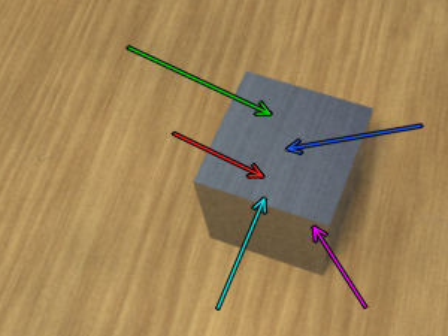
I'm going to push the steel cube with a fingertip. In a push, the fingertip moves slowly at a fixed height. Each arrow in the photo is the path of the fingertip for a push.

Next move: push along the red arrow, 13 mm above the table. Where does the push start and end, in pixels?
From [173, 133] to [261, 175]

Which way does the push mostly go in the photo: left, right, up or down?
right

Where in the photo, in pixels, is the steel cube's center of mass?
[286, 177]

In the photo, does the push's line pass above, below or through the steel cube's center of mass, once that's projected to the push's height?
Through it

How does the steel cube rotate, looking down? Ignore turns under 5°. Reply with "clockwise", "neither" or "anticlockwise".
neither
